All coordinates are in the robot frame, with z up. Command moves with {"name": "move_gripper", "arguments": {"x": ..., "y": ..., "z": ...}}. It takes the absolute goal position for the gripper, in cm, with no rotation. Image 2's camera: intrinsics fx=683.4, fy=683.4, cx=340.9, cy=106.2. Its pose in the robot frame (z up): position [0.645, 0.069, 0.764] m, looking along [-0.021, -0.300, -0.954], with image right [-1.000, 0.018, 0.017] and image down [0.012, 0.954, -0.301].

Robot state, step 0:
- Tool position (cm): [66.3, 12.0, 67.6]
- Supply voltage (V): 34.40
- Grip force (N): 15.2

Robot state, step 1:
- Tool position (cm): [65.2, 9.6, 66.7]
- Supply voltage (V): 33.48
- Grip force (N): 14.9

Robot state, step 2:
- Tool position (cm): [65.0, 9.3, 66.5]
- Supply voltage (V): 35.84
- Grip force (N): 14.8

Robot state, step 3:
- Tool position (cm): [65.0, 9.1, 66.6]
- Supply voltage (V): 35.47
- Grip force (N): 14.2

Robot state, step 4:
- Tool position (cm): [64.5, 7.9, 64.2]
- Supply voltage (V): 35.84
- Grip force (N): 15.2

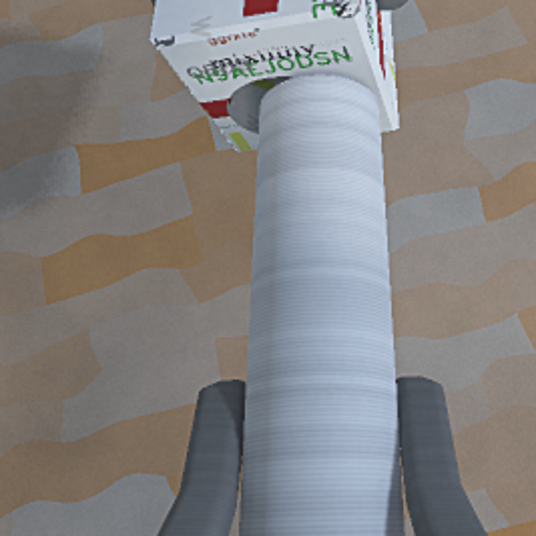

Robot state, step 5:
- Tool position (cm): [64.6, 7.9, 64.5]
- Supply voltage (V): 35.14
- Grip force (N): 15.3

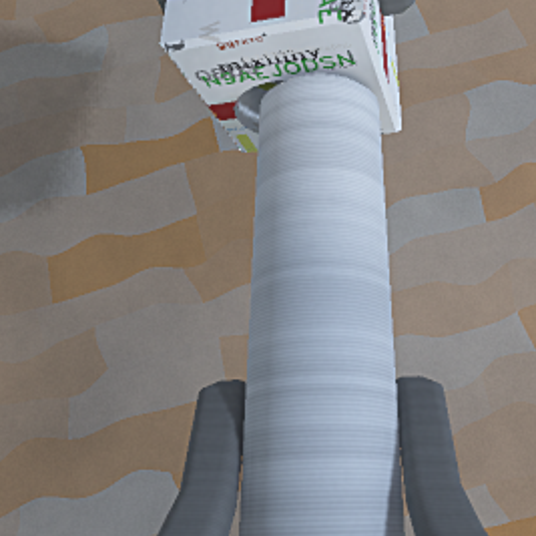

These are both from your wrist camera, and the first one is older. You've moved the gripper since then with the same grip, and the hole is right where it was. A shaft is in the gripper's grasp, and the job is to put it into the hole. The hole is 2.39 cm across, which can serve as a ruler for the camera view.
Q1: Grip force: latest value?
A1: 15.3 N

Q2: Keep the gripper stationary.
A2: {"name": "move_gripper", "arguments": {"x": 64.6, "y": 7.9, "z": 64.5}}

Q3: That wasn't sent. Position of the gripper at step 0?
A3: [66.3, 12.0, 67.6]

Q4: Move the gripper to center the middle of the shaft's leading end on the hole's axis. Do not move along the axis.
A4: {"name": "move_gripper", "arguments": {"x": 65.2, "y": 8.1, "z": 63.8}}
